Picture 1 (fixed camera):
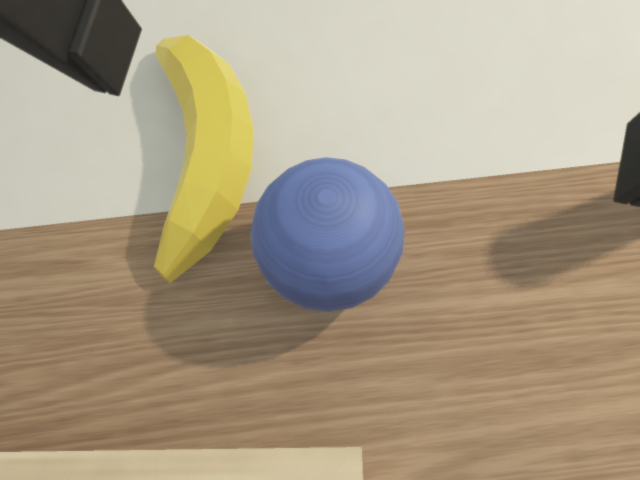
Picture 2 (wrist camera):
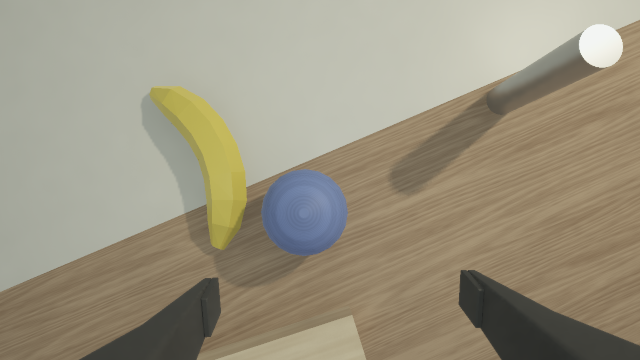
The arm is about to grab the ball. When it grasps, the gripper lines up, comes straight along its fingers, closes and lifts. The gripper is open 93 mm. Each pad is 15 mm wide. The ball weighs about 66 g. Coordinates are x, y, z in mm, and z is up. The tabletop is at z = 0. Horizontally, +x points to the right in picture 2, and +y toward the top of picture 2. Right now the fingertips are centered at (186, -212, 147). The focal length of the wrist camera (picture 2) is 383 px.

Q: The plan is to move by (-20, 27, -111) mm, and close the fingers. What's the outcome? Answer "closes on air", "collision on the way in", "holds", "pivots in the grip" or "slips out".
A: holds

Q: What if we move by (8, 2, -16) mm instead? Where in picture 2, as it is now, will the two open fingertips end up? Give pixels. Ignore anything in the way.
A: (249, 280) and (464, 273)

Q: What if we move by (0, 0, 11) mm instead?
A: (212, 302) and (470, 293)

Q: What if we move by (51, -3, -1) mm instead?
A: (352, 302) and (587, 294)

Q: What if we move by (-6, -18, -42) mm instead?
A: (228, 311) and (416, 305)

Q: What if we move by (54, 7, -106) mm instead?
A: (340, 245) and (478, 241)

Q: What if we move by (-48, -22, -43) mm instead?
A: (141, 319) and (330, 313)

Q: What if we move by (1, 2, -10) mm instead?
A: (228, 283) and (453, 276)

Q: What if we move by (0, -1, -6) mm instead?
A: (223, 294) and (453, 287)
